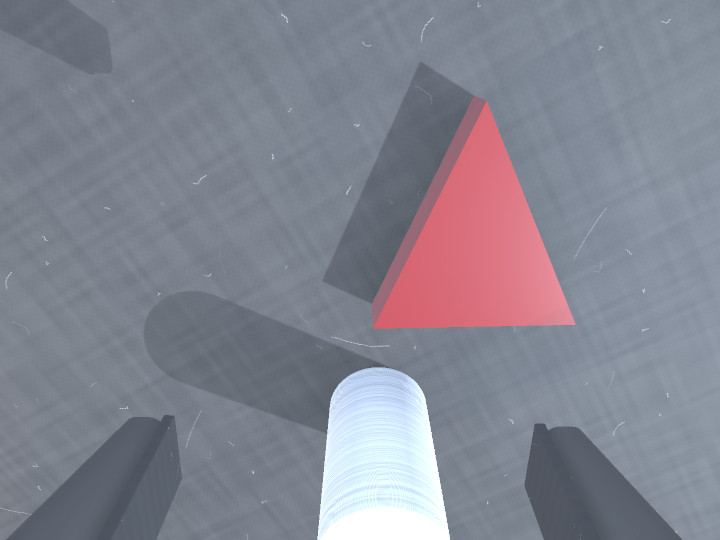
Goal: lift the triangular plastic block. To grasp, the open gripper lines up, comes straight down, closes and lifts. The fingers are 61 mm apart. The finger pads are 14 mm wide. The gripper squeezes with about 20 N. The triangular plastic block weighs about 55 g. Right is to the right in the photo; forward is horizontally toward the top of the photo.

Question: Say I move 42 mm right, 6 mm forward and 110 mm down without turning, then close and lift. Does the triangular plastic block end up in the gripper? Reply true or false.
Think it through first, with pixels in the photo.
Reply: Open fingertips: (392, 225) and (565, 229)
Their height above the table: 14 mm
Way in: clear.
The fingers overlap it by 8 mm from their tips.
Width at the pads: 46 mm
Once gripped, the pads press on it about 25° from head-on.
Weight: about 55 g
Center of mass: (472, 248), 9 mm horizontally from the middle of where it's gripped
The pads can hold that.
Answer: true
